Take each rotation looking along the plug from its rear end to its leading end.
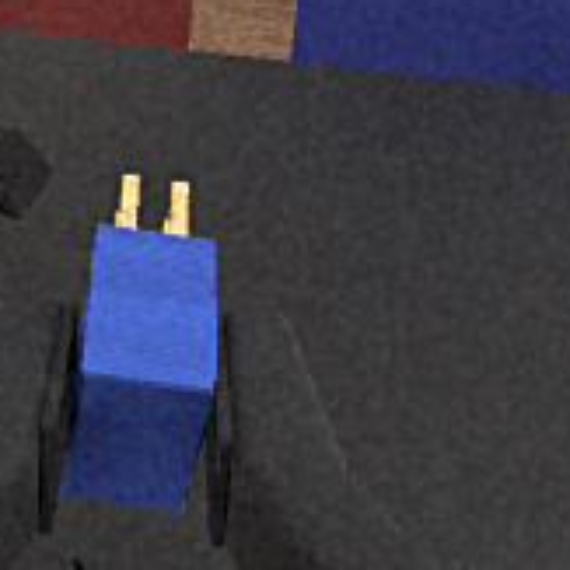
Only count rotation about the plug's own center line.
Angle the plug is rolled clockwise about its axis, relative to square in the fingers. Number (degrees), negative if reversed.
+6
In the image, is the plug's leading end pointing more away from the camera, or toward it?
Away
